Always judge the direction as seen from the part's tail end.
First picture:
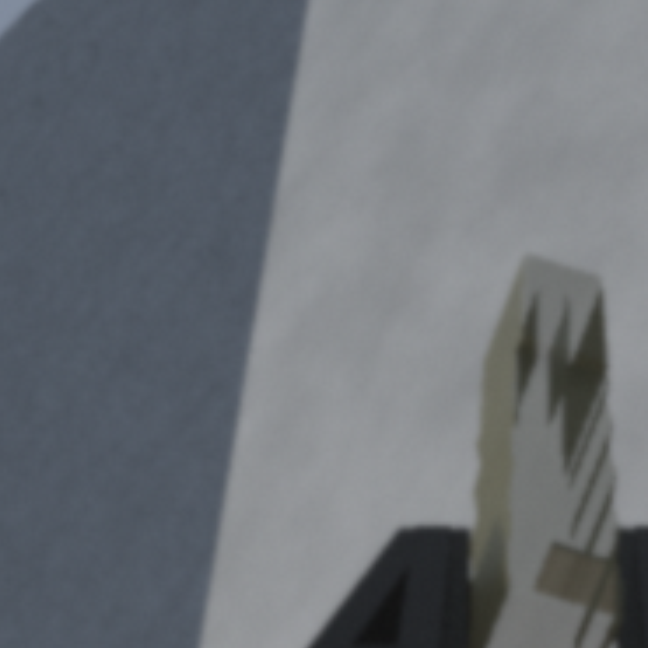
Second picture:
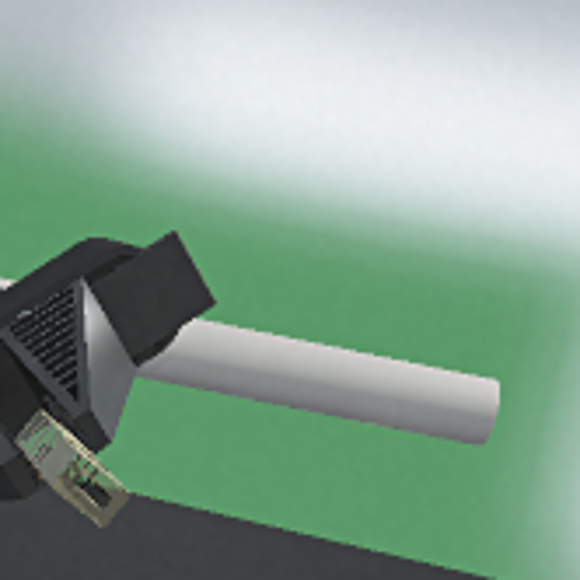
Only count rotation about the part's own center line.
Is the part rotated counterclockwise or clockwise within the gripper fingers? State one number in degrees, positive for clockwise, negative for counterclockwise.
+19
